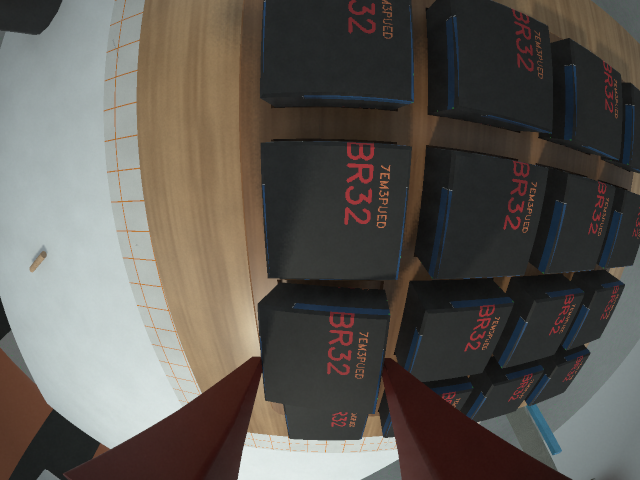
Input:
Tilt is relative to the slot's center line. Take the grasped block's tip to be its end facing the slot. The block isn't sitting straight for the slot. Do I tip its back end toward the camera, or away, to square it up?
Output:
Away
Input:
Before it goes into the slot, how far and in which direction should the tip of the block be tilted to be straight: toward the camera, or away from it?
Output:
13° toward the camera
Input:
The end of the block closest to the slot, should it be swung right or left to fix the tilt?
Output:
It should be swung left.
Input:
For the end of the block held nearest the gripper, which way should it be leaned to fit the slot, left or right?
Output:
right
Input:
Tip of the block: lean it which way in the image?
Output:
Left
